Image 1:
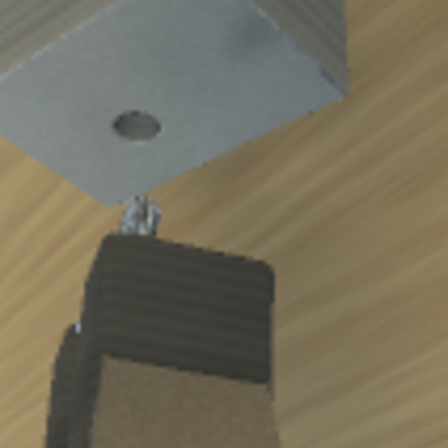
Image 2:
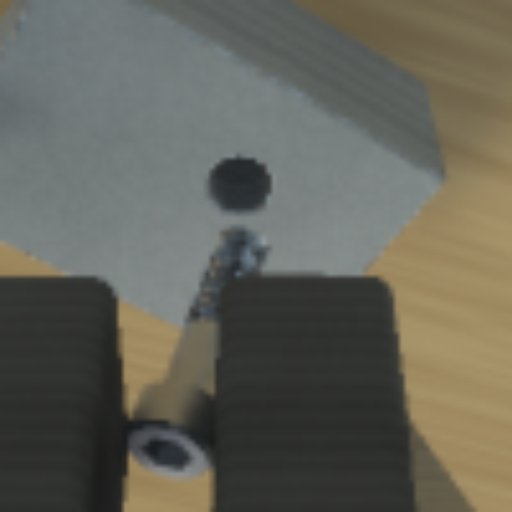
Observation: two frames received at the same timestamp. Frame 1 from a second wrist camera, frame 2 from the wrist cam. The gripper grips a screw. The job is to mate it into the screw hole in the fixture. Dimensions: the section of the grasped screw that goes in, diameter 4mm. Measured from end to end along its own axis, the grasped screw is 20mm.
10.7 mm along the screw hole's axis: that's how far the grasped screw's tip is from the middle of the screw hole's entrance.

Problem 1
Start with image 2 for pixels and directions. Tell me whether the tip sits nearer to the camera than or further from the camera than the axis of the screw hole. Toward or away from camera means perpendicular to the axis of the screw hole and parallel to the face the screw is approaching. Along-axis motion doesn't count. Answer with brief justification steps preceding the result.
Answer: Image 2: tip at (243, 244), screw hole at (239, 186)
Image 1: tip at (143, 210), screw hole at (137, 128)
Let g be the gap along the axis, d the offset away from image 2's camera, and s the offset to the right in image 2
s ≈ 0.4 mm
In image 2 it looks 4.3 mm out along the axis: 0.54 g + 0.84 d = 4.3
In image 1 it looks 8.7 mm out along the axis: 0.77 g - 0.13 d + 0.63 s = 8.7
Solving: g = 10.7 mm, d = -1.7 mm
Answer: Nearer
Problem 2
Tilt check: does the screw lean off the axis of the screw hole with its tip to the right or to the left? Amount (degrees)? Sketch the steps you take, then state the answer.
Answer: Tip at (243, 244)
10 mm back along its center line: (206, 344)
If it were straight, that would be at (242, 329)
The difference has a component of 35.6 px to the left
At about 14.61 px/mm, that's 35.6 / 14.61 = 2.4 mm
Its rear end leans asin(2.4 / 10) = 14° that way, so its tip points to the right
Answer: 14° right
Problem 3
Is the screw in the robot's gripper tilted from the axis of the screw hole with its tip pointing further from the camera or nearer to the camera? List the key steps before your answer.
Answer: Tip at (243, 244)
10 mm back along its center line: (206, 344)
If it were straight, that would be at (242, 329)
The difference has a component of 20.2 px further from the camera
At about 11.29 px/mm, that's 20.2 / 11.29 = 1.8 mm
Its rear end leans asin(1.8 / 10) = 10° that way, so its tip points nearer to the camera
Answer: Nearer
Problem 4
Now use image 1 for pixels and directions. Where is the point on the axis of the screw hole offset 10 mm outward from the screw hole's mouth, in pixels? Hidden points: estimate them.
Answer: (129, 199)
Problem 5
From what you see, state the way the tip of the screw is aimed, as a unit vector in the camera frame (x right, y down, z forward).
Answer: [0.09, -0.70, 0.71]
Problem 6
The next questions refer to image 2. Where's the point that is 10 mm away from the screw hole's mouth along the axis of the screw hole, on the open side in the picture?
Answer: (238, 257)
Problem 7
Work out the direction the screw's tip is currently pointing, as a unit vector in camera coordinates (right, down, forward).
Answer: [0.25, -0.79, 0.55]
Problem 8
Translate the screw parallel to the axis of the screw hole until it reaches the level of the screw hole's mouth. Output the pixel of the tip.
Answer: (244, 168)
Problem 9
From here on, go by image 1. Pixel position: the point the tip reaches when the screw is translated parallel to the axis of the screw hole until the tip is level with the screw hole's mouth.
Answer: (151, 133)
